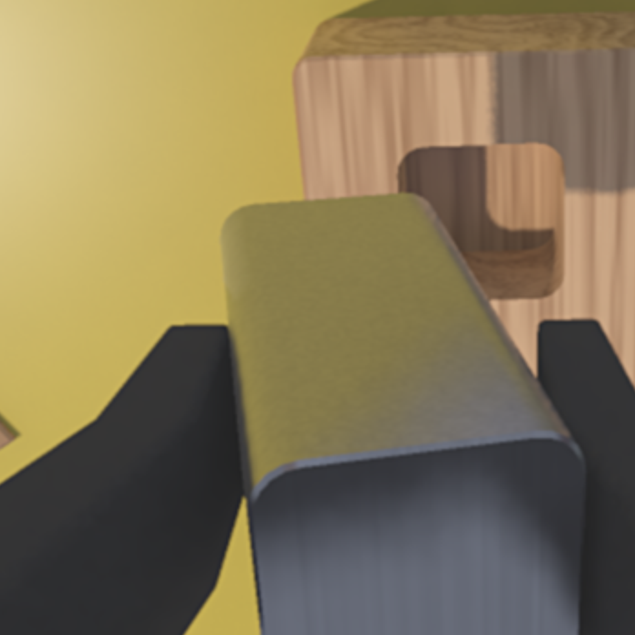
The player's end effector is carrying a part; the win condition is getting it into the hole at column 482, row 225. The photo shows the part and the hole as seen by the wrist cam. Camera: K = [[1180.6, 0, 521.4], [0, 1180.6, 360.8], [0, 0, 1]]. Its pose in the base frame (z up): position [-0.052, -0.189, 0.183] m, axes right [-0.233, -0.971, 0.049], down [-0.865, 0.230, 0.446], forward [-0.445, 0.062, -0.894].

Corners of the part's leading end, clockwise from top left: (216, 205), (436, 189), (441, 380), (238, 403)
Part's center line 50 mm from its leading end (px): (420, 572)
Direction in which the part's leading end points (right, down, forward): [-0.25, -0.42, 0.87]
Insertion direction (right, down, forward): [-0.05, -0.45, 0.89]
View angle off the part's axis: 23°
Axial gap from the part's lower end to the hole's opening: 40.7 mm
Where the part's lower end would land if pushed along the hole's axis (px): (363, 179)
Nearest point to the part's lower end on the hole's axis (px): (490, 353)
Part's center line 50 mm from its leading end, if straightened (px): (267, 592)
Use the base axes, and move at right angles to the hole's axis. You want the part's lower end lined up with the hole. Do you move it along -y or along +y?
-y
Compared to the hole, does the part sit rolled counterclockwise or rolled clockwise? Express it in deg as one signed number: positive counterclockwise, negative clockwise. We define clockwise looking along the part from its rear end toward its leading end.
-1
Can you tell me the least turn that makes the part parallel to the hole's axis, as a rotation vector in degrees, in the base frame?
[-12, 2, 0]
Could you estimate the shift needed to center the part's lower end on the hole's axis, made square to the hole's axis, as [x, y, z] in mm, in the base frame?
[-10.5, -14.2, 0.0]
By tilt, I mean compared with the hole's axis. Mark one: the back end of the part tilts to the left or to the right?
right
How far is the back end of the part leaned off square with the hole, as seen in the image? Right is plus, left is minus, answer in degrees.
12°
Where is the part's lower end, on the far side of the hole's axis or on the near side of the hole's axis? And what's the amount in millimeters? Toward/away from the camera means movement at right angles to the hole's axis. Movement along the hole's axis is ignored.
Near side, 5.1 mm
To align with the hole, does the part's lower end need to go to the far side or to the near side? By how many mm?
Far side, 5.1 mm
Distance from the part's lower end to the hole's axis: 17.7 mm
